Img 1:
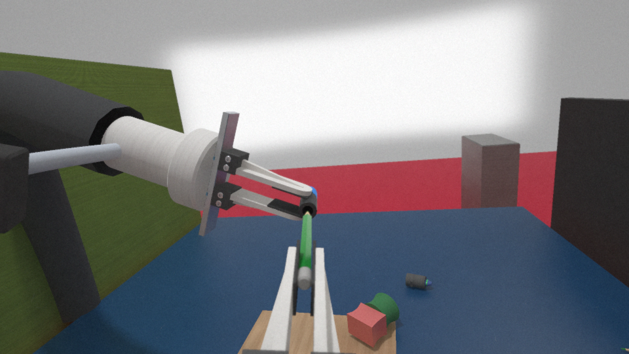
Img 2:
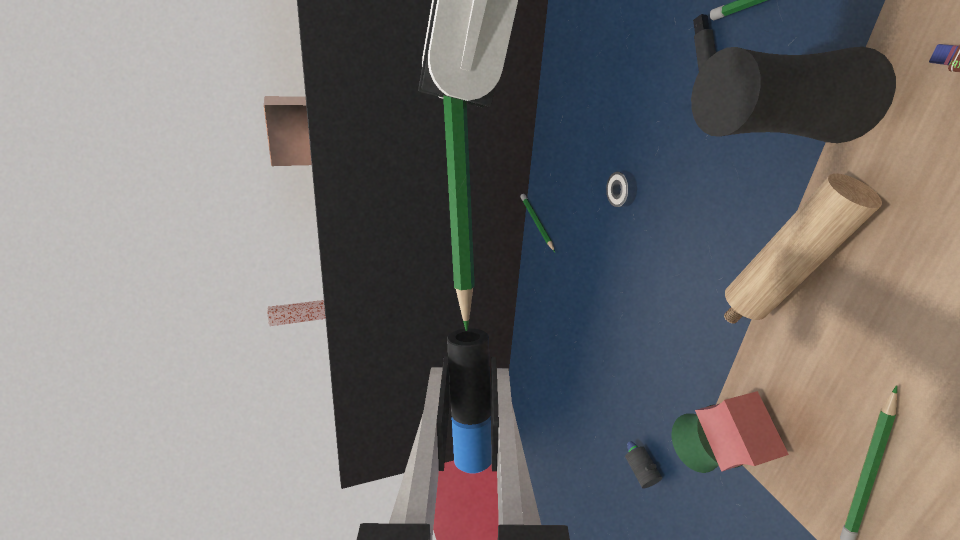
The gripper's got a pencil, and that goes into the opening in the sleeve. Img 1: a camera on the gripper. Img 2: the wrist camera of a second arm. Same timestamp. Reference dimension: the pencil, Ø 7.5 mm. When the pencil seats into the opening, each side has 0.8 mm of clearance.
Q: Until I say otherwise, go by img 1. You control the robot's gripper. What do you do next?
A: It's lined up and straight, so slide it straight in.
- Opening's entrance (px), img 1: [307, 210]
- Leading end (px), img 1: [307, 211]
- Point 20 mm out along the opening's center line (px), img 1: [306, 219]
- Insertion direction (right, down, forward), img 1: [0.01, -0.21, 0.98]
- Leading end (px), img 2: [466, 330]
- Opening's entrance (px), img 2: [467, 336]
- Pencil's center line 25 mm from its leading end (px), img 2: [463, 265]
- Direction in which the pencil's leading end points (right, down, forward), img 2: [0.04, 0.96, 0.29]
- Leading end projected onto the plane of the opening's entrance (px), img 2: [466, 336]
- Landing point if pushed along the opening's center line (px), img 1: [307, 210]
